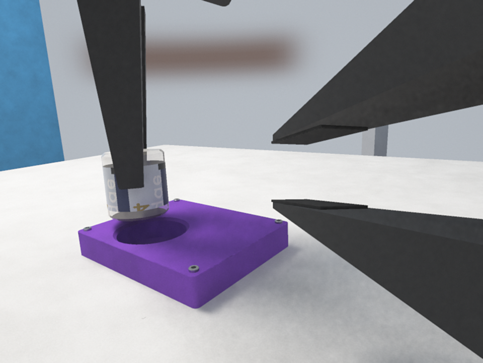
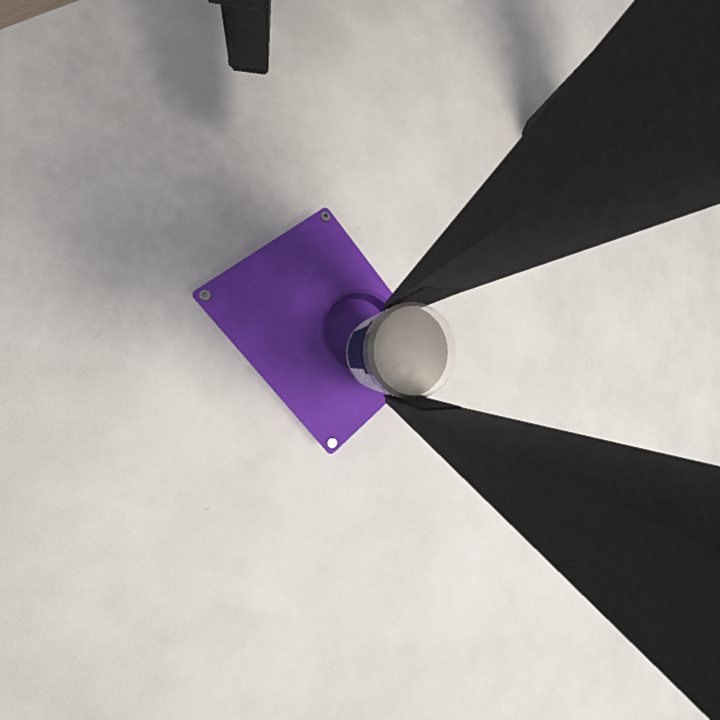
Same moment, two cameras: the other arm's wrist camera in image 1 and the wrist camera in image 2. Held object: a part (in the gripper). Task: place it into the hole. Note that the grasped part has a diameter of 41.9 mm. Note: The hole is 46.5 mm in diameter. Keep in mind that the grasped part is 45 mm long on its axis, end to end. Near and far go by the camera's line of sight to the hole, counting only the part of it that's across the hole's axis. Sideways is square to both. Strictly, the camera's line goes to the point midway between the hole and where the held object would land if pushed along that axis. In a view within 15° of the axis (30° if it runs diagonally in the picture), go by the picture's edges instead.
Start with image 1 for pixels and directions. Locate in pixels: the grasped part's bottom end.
(139, 213)

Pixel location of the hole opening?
(152, 229)

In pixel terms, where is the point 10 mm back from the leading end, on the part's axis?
(138, 199)

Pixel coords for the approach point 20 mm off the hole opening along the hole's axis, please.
(149, 201)

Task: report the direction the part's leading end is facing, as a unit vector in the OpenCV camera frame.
[0.05, 0.98, 0.16]

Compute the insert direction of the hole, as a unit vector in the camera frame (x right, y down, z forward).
[0.04, 0.97, 0.23]

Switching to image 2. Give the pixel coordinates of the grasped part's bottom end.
(380, 353)

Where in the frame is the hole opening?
(362, 329)

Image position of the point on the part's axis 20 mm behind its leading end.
(393, 352)

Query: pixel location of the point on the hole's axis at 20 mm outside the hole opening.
(373, 322)

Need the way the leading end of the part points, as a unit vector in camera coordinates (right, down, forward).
[-0.26, 0.00, 0.97]

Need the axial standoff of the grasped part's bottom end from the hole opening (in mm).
7 mm

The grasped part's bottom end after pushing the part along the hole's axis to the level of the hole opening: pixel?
(376, 354)

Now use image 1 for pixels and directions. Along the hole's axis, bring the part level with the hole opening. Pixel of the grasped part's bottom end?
(140, 223)

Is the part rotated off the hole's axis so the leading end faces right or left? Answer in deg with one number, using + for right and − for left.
0

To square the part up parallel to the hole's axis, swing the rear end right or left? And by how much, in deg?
0 degrees

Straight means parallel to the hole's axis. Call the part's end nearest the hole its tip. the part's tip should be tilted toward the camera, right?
no

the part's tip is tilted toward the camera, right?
yes

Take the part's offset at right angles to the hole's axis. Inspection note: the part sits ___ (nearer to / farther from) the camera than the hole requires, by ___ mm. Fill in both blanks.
Farther from, 16 mm

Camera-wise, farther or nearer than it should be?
Farther

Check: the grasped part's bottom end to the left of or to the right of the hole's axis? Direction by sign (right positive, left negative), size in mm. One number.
-7

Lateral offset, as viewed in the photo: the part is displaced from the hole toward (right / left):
Left
